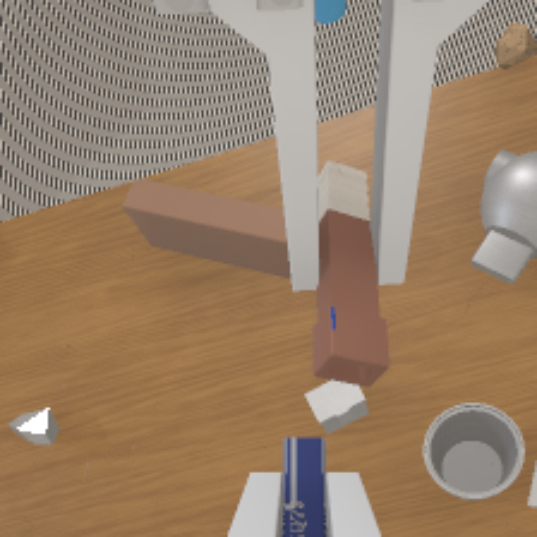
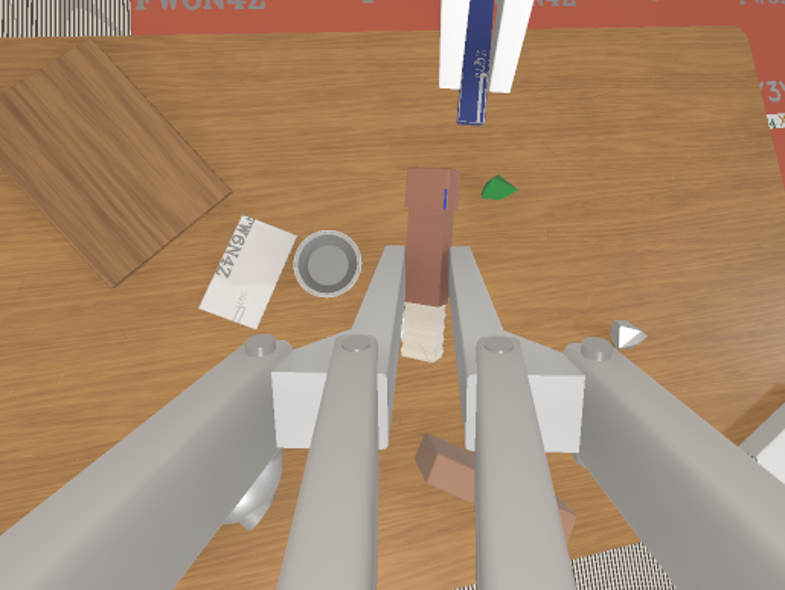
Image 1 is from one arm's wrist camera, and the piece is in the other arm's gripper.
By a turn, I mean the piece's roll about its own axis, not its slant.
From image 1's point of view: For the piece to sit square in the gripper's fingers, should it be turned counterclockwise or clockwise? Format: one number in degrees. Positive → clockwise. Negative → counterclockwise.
-24
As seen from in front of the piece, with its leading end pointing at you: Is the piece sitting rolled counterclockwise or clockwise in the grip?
clockwise
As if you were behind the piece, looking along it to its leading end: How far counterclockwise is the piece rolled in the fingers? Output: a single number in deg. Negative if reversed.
24
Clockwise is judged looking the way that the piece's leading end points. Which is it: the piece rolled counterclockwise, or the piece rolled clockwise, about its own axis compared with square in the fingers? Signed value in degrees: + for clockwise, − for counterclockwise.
-24
